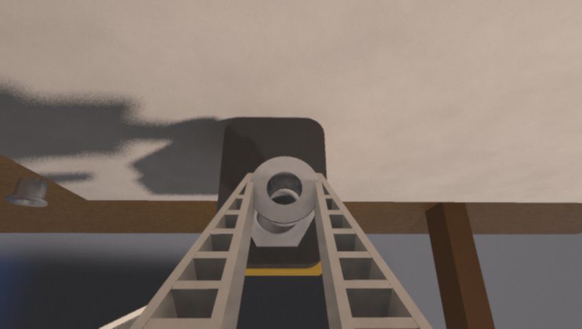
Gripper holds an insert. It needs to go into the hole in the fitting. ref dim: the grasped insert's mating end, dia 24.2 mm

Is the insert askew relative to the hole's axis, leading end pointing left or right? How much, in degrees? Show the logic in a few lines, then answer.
Leading end at (284, 203)
20 mm back along its center line: (284, 189)
If it were straight, that would be at (285, 190)
The difference has a component of 0.7 px left
At about 2.16 px/mm, that's 0.7 / 2.16 = 0.3 mm
Its rear end leans asin(0.3 / 20) = 1° that way, so its leading end points right
So: Right, 1°
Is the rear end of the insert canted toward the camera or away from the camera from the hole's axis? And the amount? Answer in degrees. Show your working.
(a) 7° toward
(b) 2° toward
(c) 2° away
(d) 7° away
Leading end at (284, 203)
20 mm back along its center line: (284, 189)
If it were straight, that would be at (285, 190)
The difference has a component of 1.7 px away from the camera
At about 2.05 px/mm, that's 1.7 / 2.05 = 0.8 mm
Its rear end leans asin(0.8 / 20) = 2° that way, so its leading end points toward the camera
So: c
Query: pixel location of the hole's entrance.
(277, 211)
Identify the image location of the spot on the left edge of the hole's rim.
(255, 211)
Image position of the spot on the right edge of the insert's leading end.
(308, 203)
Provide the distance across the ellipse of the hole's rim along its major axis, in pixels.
45 px
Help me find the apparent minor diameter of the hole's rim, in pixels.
43 px
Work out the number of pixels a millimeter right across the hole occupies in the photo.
1.8
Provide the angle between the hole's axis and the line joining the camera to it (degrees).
15°
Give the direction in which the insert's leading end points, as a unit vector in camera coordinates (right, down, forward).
[-0.01, 0.44, 0.90]
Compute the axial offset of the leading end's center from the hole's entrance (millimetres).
14.6 mm
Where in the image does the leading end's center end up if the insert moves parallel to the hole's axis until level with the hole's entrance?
(284, 211)
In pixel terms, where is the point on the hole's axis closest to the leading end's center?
(277, 203)
